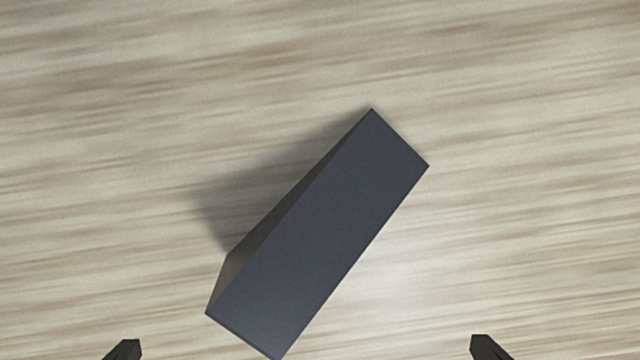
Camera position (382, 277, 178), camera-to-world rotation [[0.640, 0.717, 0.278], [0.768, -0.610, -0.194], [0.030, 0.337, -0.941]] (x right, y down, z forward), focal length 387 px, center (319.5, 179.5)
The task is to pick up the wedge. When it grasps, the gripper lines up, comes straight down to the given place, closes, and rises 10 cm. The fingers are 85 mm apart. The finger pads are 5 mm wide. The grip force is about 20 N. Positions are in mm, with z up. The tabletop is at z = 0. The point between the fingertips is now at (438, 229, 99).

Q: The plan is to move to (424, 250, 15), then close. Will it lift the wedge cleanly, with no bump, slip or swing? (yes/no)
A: no

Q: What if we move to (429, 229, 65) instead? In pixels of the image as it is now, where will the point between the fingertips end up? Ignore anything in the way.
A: (291, 255)

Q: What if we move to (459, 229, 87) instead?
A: (354, 358)

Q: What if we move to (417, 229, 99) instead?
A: (251, 295)

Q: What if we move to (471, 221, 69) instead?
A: (350, 351)
